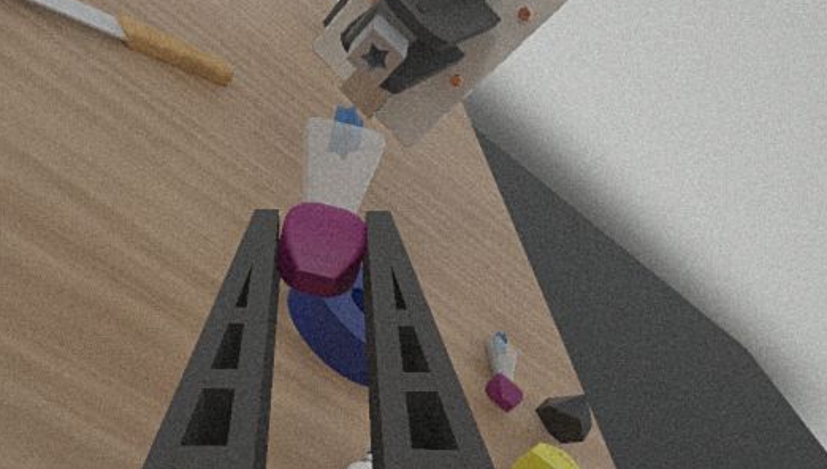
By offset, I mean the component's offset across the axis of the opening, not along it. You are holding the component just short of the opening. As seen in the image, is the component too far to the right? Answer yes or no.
No
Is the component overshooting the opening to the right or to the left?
left
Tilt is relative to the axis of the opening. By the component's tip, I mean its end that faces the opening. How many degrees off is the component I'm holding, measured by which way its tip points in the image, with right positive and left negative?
-3°
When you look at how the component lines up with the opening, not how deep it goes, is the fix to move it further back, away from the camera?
No
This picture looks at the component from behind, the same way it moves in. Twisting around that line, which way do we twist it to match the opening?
Clockwise.
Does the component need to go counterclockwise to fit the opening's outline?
No
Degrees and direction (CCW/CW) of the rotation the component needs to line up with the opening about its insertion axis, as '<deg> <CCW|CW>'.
28 CW
